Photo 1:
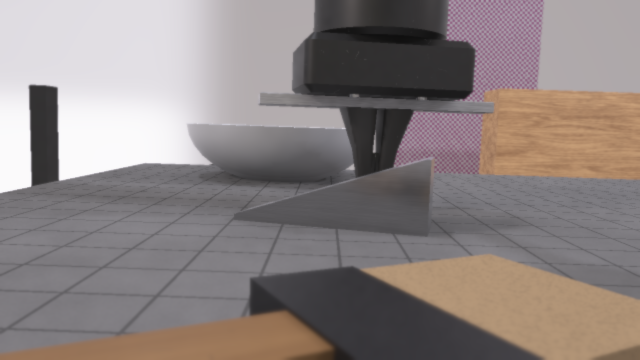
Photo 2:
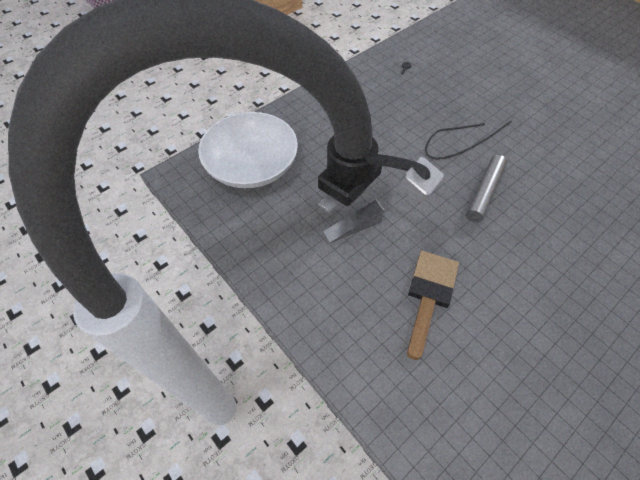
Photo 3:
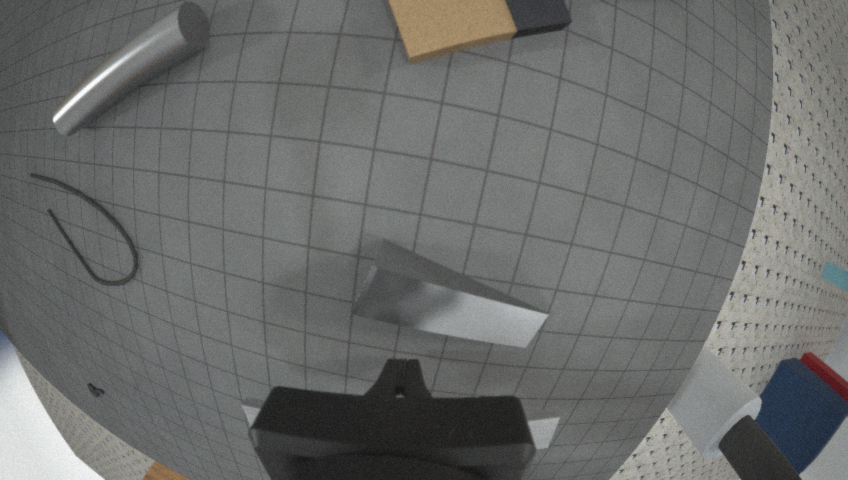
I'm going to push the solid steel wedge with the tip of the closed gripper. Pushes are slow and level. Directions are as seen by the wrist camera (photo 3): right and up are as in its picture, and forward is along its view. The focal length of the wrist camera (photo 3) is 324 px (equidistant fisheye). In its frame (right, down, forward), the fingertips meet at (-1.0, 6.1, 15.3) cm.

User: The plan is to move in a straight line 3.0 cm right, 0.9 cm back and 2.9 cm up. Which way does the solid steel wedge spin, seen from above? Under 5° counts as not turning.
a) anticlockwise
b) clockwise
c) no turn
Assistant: a

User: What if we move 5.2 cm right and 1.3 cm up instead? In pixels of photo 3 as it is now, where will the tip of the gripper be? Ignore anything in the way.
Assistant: (507, 335)

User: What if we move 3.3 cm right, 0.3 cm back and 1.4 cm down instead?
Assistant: (468, 388)

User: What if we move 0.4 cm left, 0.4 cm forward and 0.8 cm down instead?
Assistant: (396, 373)

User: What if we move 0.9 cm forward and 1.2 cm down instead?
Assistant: (404, 377)

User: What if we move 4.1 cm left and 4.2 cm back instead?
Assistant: (293, 393)
